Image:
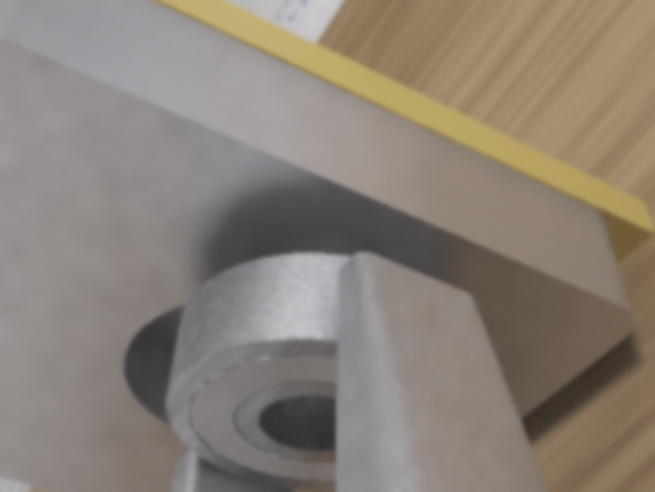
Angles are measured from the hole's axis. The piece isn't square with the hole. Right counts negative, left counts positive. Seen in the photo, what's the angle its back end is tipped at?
2°
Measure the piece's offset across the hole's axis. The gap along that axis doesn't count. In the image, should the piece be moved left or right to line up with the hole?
Left
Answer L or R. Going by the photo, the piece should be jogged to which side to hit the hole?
L
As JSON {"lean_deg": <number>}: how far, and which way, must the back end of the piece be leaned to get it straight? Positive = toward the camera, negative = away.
{"lean_deg": 4}
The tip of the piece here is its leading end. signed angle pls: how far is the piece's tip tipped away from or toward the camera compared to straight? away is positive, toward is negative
-4°
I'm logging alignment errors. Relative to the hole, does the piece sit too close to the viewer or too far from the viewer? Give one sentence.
It sits too close to the viewer.
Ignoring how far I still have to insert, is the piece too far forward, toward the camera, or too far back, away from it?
It's too far forward.
